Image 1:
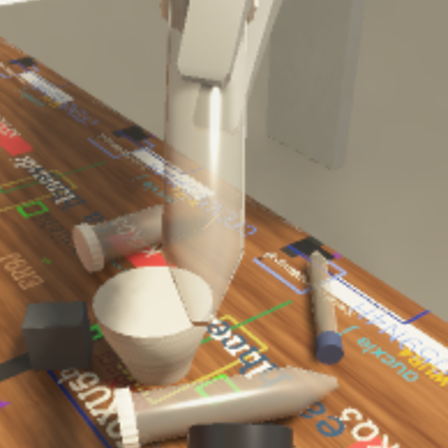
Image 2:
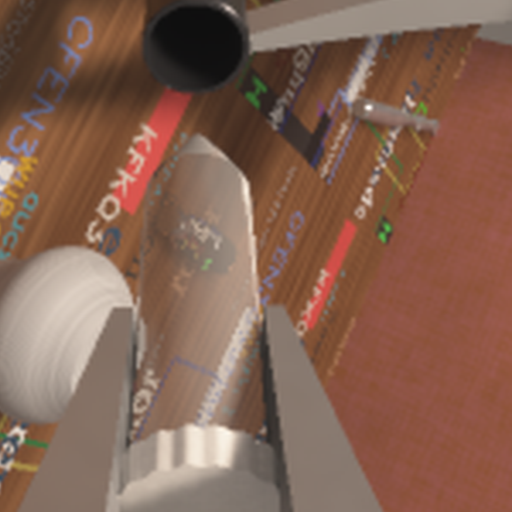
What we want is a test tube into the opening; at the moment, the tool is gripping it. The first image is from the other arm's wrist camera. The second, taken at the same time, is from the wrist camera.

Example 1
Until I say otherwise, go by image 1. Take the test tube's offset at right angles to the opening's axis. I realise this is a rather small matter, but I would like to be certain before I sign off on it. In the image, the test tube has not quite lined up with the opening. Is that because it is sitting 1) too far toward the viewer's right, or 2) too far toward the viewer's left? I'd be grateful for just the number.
2
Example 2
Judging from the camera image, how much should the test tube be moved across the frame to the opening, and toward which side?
9 mm toward the right
